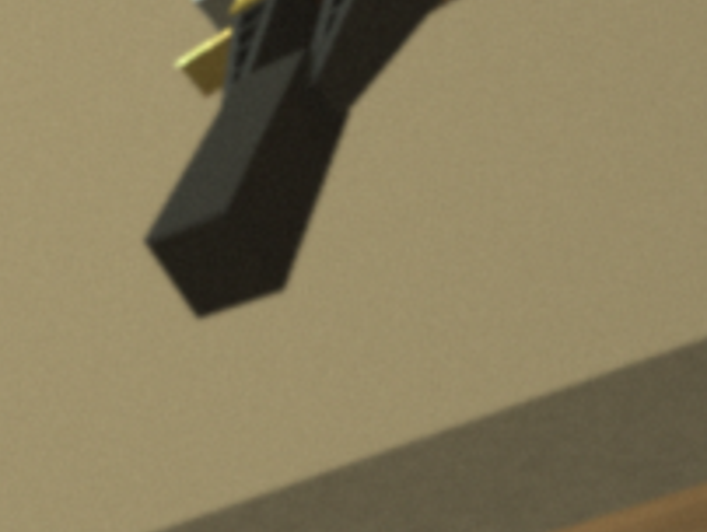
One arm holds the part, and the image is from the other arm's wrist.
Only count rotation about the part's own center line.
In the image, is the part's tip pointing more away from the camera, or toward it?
toward

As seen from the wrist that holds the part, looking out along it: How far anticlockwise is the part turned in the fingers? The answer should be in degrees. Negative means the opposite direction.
6
